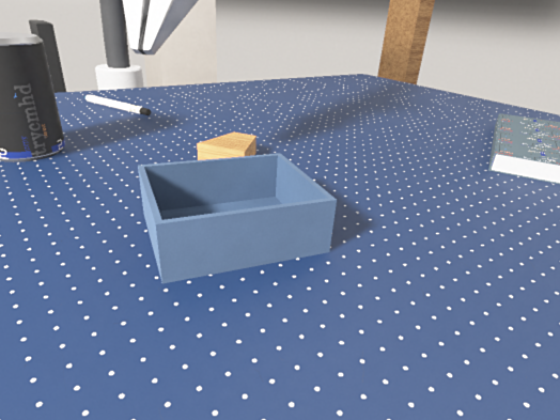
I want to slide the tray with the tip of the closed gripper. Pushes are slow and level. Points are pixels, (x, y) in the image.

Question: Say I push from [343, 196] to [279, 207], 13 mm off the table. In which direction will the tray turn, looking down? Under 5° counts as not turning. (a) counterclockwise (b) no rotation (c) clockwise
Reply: b
